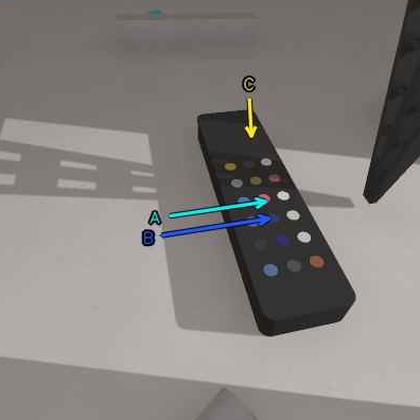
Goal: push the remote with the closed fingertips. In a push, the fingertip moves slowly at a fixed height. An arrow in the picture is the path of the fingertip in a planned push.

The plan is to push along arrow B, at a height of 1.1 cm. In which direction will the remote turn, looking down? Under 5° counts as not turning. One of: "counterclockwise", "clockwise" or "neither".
counterclockwise
